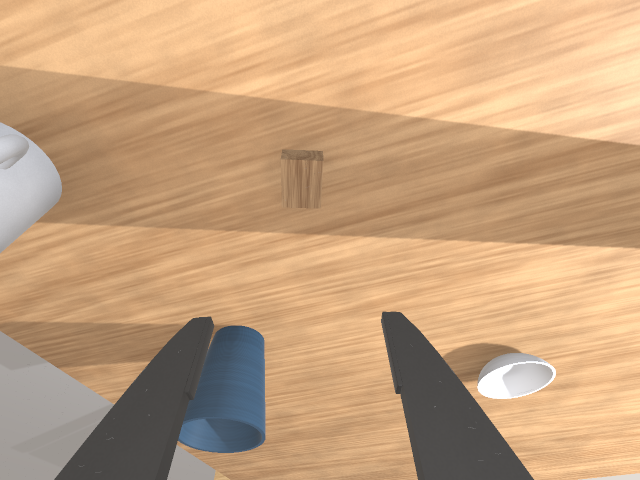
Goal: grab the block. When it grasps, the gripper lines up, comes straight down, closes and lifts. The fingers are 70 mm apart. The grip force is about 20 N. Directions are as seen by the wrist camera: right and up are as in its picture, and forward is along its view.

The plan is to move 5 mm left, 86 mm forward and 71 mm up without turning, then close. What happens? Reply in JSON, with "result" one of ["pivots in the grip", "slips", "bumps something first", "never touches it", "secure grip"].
{"result": "secure grip"}
